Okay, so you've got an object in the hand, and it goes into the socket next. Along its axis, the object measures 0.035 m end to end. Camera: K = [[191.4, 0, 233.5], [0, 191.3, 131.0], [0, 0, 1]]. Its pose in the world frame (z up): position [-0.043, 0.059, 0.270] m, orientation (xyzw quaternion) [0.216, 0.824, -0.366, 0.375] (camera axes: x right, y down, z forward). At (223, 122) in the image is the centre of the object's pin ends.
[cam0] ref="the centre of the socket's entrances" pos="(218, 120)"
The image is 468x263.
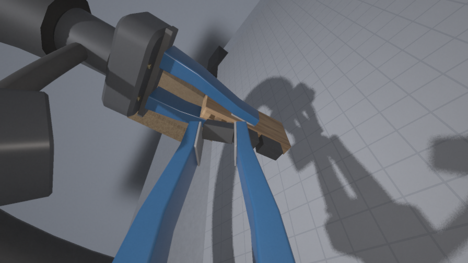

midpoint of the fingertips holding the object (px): (218, 131)
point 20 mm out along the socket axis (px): (217, 132)
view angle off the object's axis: 17.4°
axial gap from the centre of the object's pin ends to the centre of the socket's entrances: 2.4 mm
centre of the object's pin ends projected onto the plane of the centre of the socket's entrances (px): (223, 121)
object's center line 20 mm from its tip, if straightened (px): (223, 135)
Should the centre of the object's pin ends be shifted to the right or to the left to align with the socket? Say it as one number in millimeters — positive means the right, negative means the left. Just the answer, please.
-5.2
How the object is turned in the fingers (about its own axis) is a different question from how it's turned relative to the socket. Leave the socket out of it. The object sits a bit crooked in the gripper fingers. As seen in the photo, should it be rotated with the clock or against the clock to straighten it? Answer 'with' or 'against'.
against
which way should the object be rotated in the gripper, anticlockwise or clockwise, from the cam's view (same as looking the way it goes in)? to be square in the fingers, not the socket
anticlockwise
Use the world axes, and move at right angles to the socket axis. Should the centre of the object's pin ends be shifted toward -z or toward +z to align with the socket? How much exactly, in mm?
4.7 mm +z
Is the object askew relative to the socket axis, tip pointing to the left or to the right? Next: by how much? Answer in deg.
7.5° right
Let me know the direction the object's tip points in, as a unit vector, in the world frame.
[0.19, -0.92, -0.35]
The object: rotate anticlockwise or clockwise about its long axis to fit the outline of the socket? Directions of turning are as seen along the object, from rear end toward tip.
clockwise
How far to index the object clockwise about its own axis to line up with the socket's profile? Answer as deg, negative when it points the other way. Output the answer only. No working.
+21.8
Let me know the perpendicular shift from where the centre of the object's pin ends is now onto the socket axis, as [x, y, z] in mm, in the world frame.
[2.3, -0.3, 4.7]
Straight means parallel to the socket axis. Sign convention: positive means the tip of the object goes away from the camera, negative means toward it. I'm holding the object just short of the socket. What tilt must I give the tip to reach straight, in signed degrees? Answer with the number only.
-18.7
